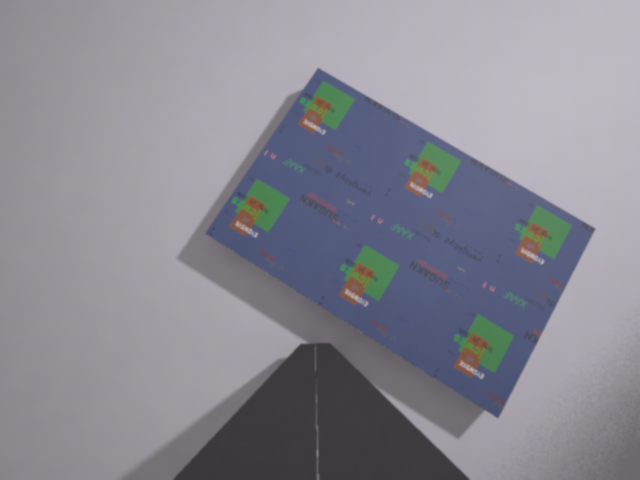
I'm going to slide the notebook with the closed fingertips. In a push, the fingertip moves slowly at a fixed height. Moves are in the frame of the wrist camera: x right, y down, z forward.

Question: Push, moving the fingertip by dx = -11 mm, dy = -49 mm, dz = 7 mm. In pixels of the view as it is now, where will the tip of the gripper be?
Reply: (291, 243)

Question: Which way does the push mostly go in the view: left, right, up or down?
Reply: up

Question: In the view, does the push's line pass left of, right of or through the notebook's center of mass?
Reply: Left of it

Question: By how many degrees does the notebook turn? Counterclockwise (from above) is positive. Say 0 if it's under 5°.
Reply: -18

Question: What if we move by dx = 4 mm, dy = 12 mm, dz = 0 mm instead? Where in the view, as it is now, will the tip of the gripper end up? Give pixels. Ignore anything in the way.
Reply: (326, 390)

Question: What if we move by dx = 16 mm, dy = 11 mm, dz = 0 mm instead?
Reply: (353, 388)

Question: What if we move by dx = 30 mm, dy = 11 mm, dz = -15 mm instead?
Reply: (394, 402)

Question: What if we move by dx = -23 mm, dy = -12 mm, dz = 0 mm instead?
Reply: (260, 331)

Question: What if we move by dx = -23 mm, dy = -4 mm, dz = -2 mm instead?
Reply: (258, 353)
